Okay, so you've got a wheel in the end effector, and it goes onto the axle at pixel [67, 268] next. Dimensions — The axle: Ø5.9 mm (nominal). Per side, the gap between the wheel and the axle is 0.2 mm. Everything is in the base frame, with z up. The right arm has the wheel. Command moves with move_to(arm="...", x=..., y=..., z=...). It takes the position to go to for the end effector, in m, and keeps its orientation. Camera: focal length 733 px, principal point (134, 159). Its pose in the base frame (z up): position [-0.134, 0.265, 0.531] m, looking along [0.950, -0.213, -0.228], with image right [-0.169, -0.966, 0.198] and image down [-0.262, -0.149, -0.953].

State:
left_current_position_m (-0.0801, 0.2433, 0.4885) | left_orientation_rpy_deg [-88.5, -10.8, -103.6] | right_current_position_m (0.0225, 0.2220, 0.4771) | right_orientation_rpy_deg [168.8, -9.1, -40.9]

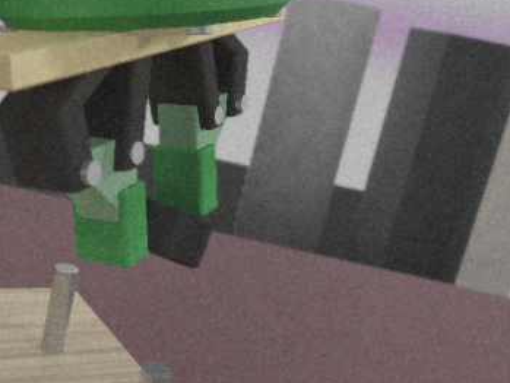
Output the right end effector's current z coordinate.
0.4771 m
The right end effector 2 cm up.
move_to(arm="right", x=0.0225, y=0.2220, z=0.4971)
